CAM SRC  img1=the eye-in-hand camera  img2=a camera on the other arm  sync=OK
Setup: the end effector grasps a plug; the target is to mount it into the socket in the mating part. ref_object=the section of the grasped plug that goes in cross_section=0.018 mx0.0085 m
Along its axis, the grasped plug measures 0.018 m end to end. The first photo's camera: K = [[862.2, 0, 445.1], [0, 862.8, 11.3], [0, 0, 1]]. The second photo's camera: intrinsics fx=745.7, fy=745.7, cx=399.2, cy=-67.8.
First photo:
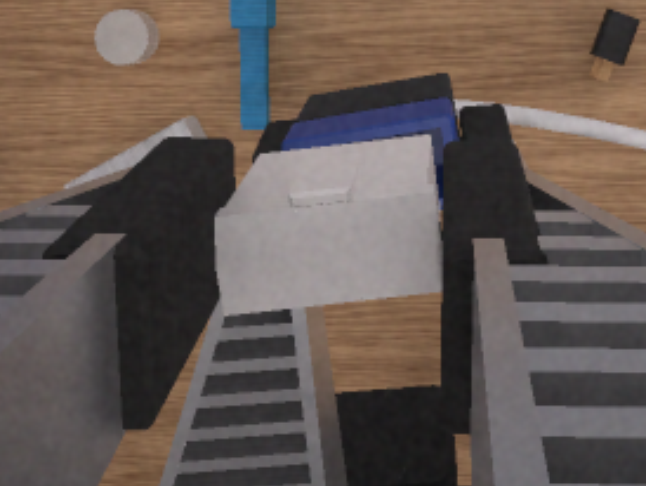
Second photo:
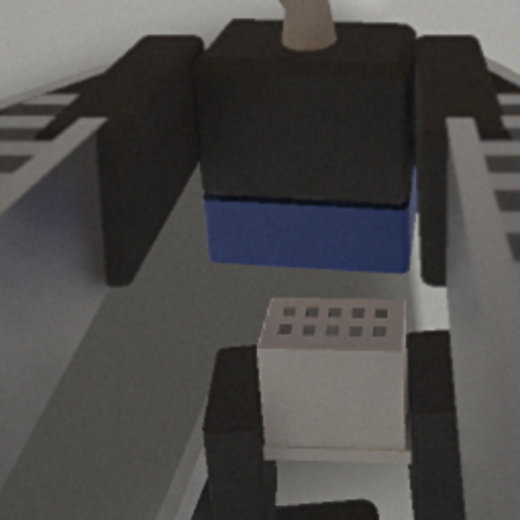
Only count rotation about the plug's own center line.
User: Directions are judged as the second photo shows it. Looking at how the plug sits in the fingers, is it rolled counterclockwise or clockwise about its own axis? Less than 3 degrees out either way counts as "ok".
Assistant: Clockwise

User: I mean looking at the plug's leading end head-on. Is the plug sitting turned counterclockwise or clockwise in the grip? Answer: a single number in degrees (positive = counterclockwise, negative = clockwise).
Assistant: -8

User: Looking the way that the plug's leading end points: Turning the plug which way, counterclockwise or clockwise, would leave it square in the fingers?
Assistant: Clockwise

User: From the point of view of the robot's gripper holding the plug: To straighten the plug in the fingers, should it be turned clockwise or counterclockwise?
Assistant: Clockwise
